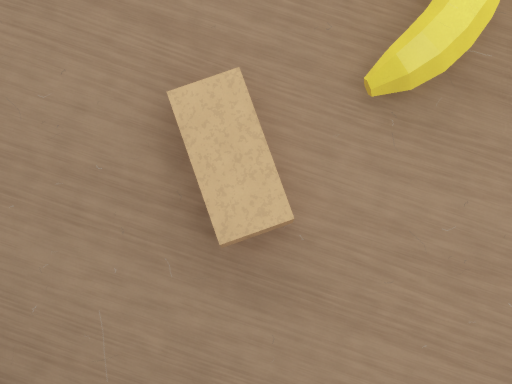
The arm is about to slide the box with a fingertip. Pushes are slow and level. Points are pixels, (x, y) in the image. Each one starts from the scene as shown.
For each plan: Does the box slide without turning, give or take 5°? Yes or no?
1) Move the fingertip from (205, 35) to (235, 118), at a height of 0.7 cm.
No
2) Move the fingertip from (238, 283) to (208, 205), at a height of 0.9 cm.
No
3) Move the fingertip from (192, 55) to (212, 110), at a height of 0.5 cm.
Yes
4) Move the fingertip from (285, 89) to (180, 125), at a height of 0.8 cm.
No
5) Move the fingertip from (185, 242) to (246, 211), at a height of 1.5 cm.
No
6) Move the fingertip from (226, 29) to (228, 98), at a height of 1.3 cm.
Yes
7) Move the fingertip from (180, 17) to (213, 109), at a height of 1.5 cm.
Yes
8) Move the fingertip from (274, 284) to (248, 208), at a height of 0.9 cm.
Yes
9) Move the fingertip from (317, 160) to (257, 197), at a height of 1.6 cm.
No
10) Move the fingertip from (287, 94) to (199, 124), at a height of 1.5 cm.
No
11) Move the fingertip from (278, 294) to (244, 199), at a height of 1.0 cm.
Yes
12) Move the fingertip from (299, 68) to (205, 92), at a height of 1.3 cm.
No
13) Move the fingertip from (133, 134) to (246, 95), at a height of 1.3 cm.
No
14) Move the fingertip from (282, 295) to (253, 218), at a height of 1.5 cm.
Yes
